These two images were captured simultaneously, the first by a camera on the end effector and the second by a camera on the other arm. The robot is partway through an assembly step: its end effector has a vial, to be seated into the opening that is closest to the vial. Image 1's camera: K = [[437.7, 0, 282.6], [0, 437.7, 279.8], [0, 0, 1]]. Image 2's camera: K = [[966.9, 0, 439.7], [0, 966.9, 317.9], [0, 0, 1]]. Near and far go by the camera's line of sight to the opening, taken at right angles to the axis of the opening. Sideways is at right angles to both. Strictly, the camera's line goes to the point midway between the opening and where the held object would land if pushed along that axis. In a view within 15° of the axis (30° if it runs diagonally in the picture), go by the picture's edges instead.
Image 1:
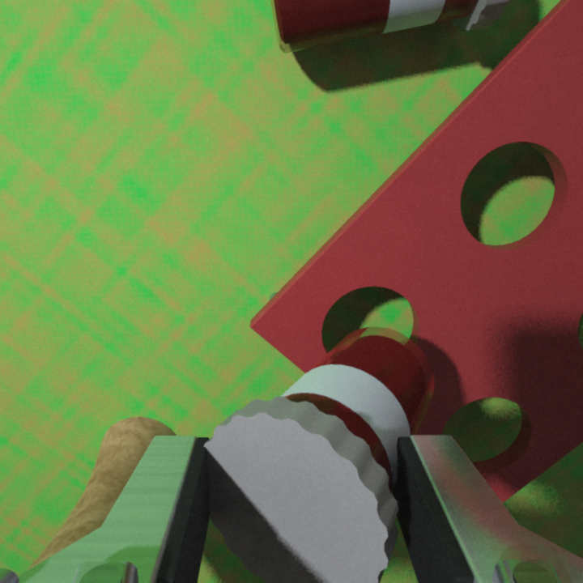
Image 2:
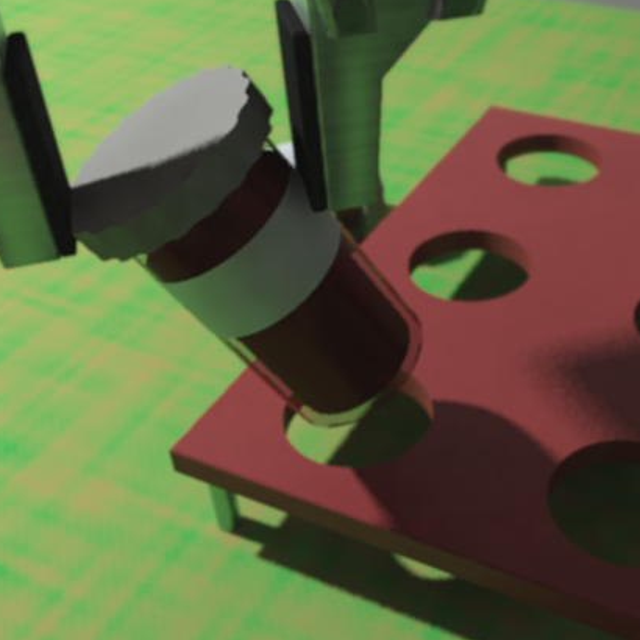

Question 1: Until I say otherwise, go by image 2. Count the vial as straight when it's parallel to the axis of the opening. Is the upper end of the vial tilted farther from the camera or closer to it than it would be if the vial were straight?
closer

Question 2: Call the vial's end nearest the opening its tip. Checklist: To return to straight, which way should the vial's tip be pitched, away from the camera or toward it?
The tip should be pitched 3° toward the camera.

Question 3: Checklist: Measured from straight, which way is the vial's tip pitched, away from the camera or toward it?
The tip is pitched 3° away from the camera.

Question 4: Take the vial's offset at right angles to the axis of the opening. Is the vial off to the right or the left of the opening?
It's off to the right.

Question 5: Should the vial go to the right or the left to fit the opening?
It should go to the left.

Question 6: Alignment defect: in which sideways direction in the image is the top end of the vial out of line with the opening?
Left

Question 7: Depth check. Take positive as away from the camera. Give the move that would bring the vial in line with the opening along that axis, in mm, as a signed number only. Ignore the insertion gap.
+4.8
